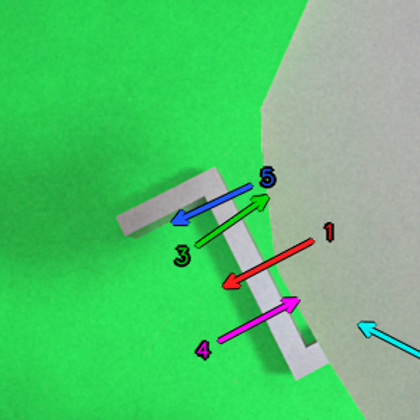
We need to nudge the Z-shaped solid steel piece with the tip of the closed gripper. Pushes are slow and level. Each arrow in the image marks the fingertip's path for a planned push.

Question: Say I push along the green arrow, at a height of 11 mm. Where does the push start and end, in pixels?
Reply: From (197, 245) to (266, 197)

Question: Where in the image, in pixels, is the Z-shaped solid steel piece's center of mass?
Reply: (256, 270)

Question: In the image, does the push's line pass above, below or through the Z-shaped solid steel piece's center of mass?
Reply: Above it

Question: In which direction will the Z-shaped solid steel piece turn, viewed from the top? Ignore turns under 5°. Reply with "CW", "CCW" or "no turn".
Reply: CW
